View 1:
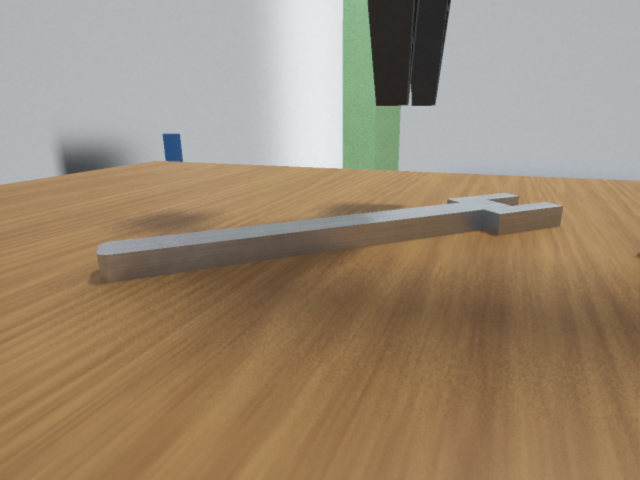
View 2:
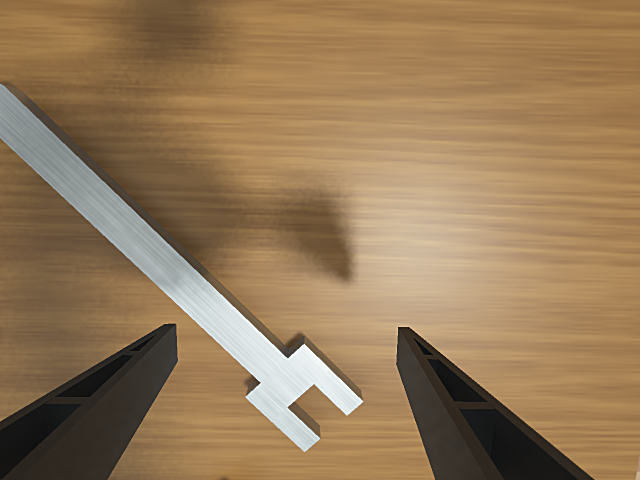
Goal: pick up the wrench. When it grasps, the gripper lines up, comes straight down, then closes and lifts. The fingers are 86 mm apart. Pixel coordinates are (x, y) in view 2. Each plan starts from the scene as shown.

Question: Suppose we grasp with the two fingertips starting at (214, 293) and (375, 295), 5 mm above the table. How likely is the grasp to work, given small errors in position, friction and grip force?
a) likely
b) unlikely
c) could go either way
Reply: b

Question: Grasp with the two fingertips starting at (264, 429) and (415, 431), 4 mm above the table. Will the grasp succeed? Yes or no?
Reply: No

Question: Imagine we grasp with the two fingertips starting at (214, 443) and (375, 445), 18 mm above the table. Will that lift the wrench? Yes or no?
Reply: No
